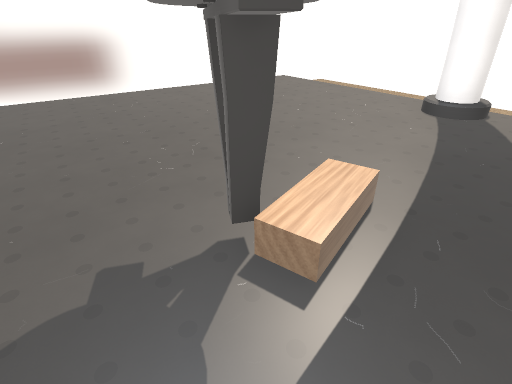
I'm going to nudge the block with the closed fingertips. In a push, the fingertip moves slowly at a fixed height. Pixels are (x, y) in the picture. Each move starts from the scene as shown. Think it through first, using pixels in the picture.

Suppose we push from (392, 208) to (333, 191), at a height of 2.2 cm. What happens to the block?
Center of mass: (323, 207)
Looking along the push, its line passes 0.9 cm right of the center of mass.
Pushing on the right turns it counterclockwise.
Answer: It slides, and turns counterclockwise by about 25° (seen from above).

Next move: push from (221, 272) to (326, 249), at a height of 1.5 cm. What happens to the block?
Center of mass: (323, 207)
Looking along the push, its line passes 4.0 cm right of the center of mass.
Pushing on the right turns it counterclockwise.
Answer: It slides, and turns counterclockwise by about 15° (seen from above).

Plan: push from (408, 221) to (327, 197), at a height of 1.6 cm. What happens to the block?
Center of mass: (323, 207)
Looking along the push, its line passes 1.0 cm right of the center of mass.
Pushing on the right turns it counterclockwise.
Answer: It slides, and turns counterclockwise by about 30° (seen from above).

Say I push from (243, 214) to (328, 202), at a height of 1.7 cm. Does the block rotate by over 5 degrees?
Center of mass: (323, 207)
The line of the push goes through the center of mass.
The fingertip meets that side 49° from head-on, so it slides along it, and the force ends up right of the center of mass.
That turns it counterclockwise.
Answer: Yes

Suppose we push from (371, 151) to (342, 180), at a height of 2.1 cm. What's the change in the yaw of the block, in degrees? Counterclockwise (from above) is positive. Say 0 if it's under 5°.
Center of mass: (323, 207)
The line of the push goes through the center of mass.
That leaves almost no lever to turn it.
Answer: 0

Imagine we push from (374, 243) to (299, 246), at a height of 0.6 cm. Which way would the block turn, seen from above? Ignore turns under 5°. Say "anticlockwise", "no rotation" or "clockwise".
Center of mass: (323, 207)
Looking along the push, its line passes 3.1 cm left of the center of mass.
Pushing on the left turns it clockwise.
Answer: clockwise

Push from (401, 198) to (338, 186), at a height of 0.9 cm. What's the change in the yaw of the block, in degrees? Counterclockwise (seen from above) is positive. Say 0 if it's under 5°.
Center of mass: (323, 207)
Looking along the push, its line passes 4.3 cm right of the center of mass.
Pushing on the right turns it counterclockwise.
Answer: 29
